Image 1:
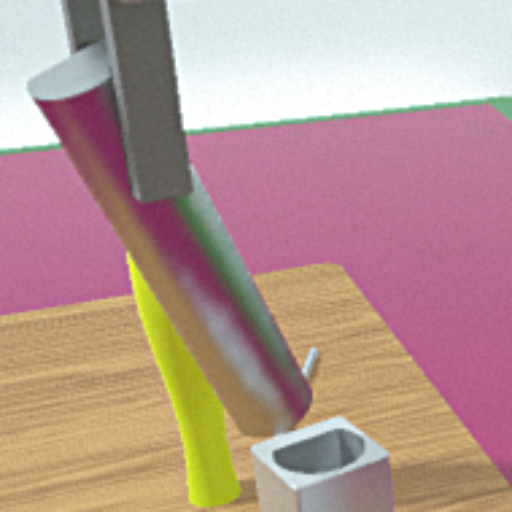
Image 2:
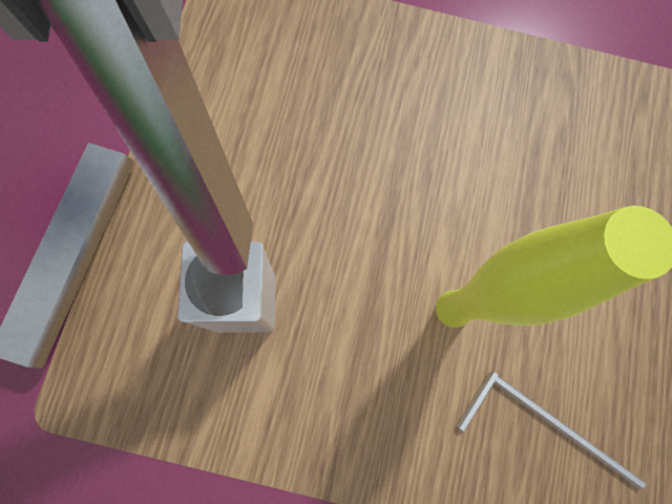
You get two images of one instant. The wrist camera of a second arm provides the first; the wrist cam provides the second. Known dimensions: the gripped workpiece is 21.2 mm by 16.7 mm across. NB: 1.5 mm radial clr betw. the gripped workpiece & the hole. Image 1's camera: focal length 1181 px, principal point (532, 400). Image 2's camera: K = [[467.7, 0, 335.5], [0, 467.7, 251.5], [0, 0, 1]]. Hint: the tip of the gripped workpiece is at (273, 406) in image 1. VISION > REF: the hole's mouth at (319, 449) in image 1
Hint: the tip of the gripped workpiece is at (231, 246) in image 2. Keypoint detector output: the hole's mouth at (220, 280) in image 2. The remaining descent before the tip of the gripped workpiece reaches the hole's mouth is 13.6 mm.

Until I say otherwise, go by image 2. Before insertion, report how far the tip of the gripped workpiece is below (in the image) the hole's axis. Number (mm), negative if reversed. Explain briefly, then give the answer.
Tip at (231, 246), hole at (220, 280)
Gap along the axis ≈ 13.6 mm
Pushed straight in, it lands at (237, 255)
Its miss has a component of 24.8 px up in the image
Scale that way ≈ 2.87 px/mm
Offset = 24.8 / 2.87 = 8.6 mm
So: -8.6
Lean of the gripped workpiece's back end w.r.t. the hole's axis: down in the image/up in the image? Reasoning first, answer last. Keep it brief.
Tip at (231, 246)
50 mm back along its center line: (169, 122)
If it were straight, that would be at (193, 190)
The difference has a component of 74.6 px up in the image
At about 4.22 px/mm, that's 74.6 / 4.22 = 17.7 mm
Its back end leans asin(17.7 / 50) = 21° that way, so its tip points down in the image
So: up
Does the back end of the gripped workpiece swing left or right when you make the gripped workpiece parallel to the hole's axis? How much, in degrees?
right, 9°
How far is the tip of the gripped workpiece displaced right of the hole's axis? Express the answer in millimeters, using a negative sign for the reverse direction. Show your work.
Tip at (231, 246), hole at (220, 280)
Gap along the axis ≈ 13.6 mm
Pushed straight in, it lands at (237, 255)
Its miss has a component of 15.8 px right
Scale that way ≈ 2.95 px/mm
Offset = 15.8 / 2.95 = 5.4 mm
So: +5.4
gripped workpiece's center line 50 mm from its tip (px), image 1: (188, 259)
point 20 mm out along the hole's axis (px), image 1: (310, 381)
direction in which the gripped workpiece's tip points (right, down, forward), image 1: [0.22, 0.66, 0.72]
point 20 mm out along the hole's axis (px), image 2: (208, 269)
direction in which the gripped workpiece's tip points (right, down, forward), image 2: [0.10, 0.55, 0.83]
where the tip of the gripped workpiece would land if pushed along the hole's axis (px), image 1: (279, 452)
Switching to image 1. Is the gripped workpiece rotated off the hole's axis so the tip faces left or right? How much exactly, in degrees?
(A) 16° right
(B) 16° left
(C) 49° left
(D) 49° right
A
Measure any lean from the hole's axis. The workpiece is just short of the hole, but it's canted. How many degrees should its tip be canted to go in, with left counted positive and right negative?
+16°
